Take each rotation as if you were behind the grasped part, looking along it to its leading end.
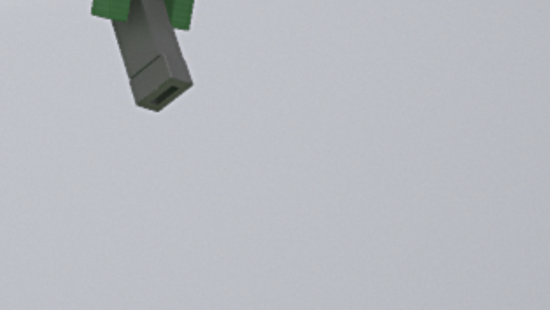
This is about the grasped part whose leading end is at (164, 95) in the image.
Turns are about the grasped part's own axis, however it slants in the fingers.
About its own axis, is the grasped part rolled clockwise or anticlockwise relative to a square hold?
anticlockwise
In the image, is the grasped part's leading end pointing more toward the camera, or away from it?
toward
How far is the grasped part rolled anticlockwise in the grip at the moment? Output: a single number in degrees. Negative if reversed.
19
